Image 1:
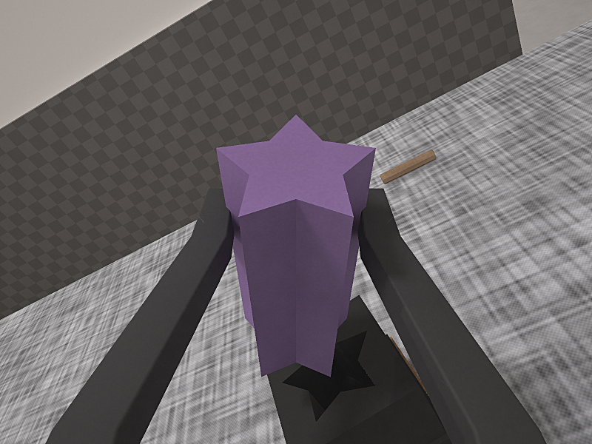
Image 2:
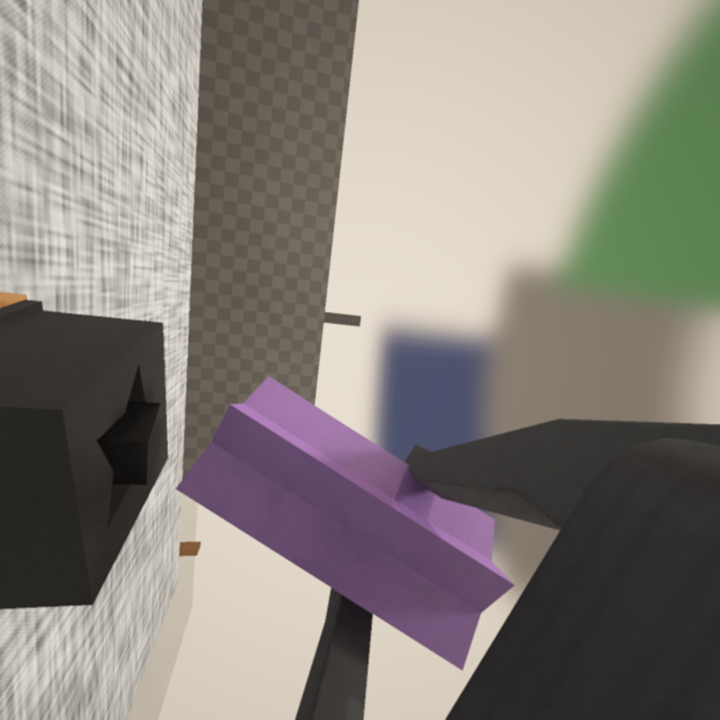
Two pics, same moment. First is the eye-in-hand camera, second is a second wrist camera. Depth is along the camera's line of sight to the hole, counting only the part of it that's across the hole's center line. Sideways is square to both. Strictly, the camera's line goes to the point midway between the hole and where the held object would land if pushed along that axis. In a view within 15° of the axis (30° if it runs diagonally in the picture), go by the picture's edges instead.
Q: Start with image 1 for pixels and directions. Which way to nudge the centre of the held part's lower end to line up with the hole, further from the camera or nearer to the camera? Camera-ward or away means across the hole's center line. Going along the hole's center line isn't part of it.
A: Nearer
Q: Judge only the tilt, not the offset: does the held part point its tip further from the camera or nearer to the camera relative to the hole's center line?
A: Further
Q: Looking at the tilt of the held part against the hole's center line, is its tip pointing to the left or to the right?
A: Left
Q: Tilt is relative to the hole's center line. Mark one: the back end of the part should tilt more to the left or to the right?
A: left
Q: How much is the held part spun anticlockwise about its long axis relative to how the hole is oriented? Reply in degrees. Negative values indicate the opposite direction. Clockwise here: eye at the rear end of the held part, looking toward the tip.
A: -20
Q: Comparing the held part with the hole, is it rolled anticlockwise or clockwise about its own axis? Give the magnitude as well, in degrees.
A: Clockwise, 20 degrees
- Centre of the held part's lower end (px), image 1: (295, 333)
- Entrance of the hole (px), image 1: (329, 368)
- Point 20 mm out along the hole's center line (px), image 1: (306, 337)
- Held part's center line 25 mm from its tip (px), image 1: (295, 295)
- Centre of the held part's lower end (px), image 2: (226, 433)
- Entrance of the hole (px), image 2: (133, 442)
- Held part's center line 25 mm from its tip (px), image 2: (303, 482)
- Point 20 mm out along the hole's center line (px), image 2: (215, 445)
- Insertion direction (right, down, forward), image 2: [-0.97, -0.09, -0.21]
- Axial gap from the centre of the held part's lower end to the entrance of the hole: 23 mm
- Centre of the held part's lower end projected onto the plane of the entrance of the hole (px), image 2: (135, 429)
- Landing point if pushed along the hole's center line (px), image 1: (322, 368)
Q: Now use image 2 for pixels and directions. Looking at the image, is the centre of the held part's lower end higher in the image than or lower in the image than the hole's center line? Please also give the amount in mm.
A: Higher, 3 mm
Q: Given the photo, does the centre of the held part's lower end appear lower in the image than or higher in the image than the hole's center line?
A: Higher
